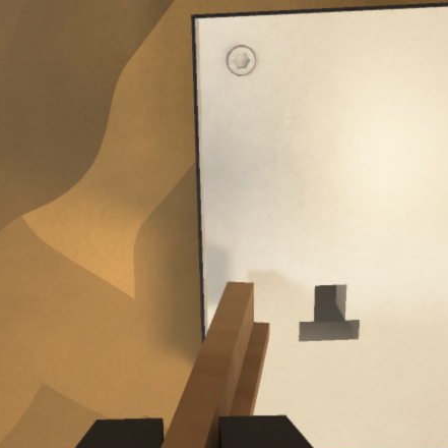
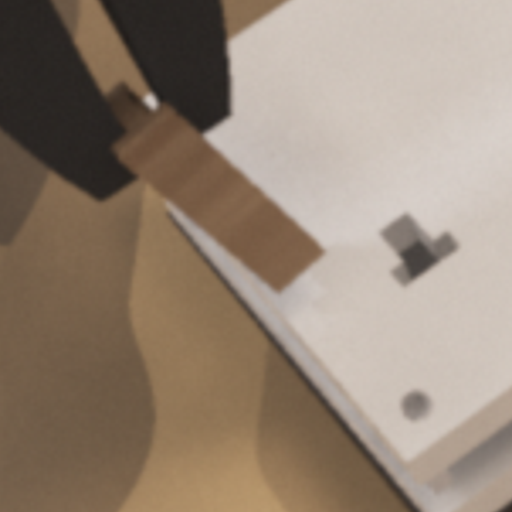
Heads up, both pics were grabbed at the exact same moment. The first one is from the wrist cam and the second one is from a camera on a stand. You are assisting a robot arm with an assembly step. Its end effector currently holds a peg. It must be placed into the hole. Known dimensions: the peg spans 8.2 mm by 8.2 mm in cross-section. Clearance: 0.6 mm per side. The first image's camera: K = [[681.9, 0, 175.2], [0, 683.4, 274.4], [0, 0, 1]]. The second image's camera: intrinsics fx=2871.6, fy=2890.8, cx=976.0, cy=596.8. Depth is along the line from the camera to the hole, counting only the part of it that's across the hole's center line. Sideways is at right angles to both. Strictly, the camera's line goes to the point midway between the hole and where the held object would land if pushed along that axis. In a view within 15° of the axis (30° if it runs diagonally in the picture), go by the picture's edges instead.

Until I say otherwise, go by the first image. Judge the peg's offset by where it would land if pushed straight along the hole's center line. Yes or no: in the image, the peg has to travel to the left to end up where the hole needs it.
No
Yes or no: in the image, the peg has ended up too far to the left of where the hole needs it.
Yes
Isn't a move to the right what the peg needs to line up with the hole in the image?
Yes
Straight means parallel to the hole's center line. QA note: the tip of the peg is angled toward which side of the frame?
Right
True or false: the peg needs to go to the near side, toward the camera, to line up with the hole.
False
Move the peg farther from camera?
Yes
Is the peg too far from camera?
No
